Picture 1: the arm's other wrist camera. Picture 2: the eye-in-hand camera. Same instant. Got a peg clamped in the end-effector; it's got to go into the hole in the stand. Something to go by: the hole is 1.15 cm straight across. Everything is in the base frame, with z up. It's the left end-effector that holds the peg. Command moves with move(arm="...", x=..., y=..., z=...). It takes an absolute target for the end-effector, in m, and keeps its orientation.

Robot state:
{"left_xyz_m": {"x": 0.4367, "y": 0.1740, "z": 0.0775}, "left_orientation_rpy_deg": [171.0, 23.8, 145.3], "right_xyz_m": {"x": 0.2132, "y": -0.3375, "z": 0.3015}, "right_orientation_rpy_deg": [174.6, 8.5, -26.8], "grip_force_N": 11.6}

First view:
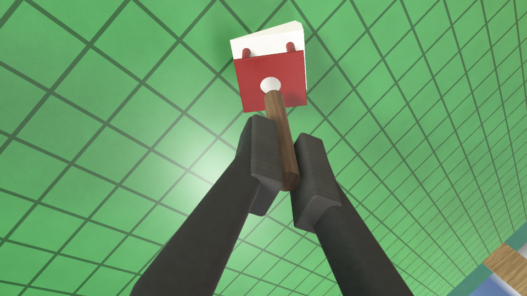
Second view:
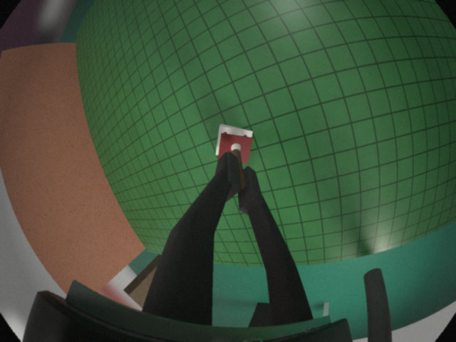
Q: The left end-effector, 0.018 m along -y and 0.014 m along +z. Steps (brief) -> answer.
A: Now at {"x": 0.4367, "y": 0.1740, "z": 0.0775}
Move by {"x": 0.0000, "y": -0.0180, "z": 0.0140}
x: 0.4367 + 0.0000 = 0.4367
y: 0.1740 - 0.0180 = 0.1560
z: 0.0775 + 0.0140 = 0.0915
Answer: move(arm="left", x=0.4367, y=0.1560, z=0.0915)
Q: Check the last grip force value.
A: 11.6 N
